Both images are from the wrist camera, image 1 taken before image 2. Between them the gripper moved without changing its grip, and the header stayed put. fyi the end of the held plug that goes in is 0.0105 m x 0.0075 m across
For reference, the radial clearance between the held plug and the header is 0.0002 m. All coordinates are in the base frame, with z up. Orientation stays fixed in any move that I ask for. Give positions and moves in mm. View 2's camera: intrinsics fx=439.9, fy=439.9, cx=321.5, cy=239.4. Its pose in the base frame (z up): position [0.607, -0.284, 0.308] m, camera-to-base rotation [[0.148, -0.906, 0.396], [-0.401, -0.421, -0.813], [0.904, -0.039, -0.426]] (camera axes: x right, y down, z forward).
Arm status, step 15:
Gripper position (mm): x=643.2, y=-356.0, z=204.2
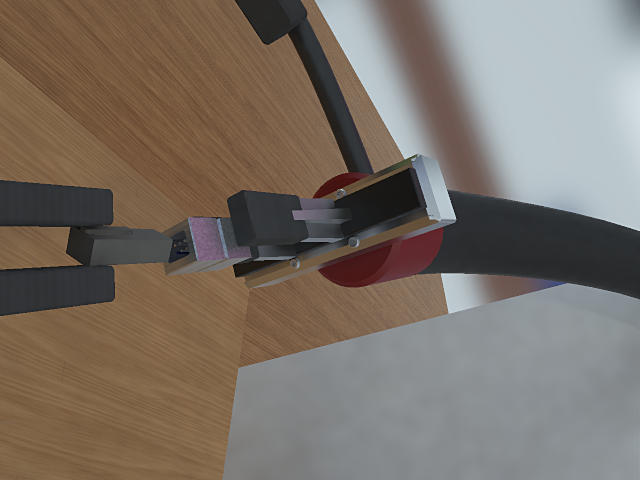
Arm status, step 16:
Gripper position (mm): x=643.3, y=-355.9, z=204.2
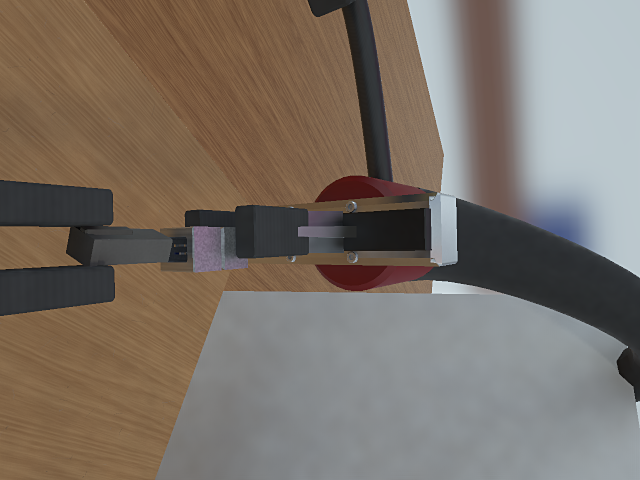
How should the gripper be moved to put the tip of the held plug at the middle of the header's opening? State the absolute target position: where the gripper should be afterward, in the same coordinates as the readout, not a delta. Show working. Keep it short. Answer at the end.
Now at x=643.3, y=-355.9, z=204.2
Move by x=0.0, y=-3.5, z=3.0
x: 643.3 + 0.0 = 643.3
y: -355.9 - 3.5 = -359.4
z: 204.2 + 3.0 = 207.2
Final answer: x=643.3, y=-359.4, z=207.2

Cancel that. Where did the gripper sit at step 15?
x=643.2, y=-356.0, z=204.2

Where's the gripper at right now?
x=643.3, y=-355.9, z=204.2
